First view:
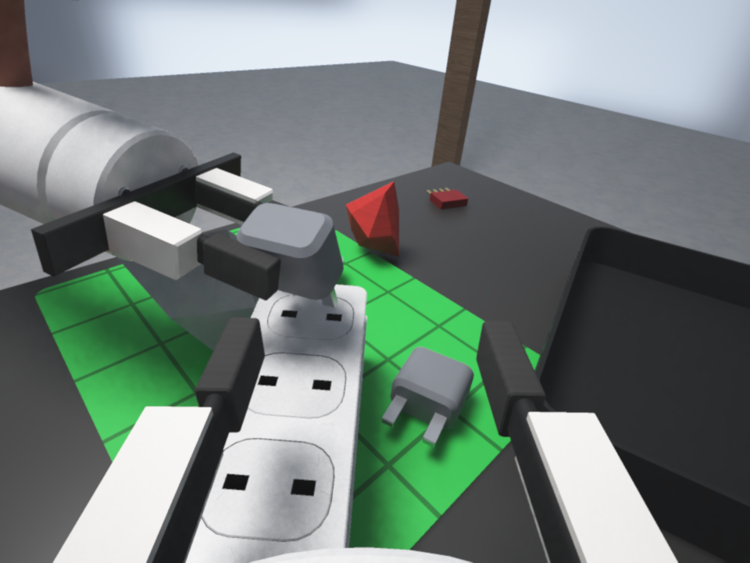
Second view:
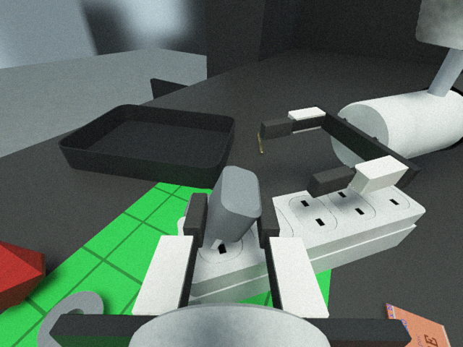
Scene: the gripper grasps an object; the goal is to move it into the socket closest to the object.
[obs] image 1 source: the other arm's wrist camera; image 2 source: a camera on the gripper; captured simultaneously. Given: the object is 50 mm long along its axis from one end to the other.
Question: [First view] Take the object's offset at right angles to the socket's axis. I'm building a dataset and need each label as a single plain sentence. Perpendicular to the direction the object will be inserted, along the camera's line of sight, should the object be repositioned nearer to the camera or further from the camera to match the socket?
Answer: It should be repositioned nearer to the camera.

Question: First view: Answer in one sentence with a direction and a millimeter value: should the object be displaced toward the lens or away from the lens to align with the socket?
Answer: It should be displaced 3 mm toward the lens.

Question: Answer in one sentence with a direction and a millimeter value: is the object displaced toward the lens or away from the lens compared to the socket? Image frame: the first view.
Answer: It is displaced 3 mm away from the lens.

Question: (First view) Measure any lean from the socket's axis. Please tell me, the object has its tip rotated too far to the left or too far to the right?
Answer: Too far to the right.

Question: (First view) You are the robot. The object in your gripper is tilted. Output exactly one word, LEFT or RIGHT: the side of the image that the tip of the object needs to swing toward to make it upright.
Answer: LEFT

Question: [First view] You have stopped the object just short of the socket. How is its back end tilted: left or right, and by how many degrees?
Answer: Left, 12°

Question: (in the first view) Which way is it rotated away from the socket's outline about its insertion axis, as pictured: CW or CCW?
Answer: CW

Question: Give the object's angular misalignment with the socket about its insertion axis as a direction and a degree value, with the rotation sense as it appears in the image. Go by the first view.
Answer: clockwise 19 deg

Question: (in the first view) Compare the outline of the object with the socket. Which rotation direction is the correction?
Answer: Counterclockwise

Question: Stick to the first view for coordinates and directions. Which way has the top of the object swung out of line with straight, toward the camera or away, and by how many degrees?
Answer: Toward the camera, 16°
